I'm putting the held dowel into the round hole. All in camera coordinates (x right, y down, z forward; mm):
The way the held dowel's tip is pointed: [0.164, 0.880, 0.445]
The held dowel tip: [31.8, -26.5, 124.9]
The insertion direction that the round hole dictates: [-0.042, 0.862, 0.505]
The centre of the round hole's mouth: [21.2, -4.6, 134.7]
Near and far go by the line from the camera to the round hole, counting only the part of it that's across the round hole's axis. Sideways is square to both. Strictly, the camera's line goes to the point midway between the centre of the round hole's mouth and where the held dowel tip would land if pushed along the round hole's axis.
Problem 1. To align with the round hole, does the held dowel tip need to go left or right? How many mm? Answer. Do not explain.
Left, 8.7 mm

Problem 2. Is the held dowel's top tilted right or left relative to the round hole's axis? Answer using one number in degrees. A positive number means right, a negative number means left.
-12

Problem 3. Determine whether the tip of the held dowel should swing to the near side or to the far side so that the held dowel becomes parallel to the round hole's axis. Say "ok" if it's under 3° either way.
ok

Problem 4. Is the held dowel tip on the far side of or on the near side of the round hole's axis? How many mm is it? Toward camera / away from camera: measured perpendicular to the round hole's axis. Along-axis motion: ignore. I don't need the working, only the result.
Far side, 4.8 mm
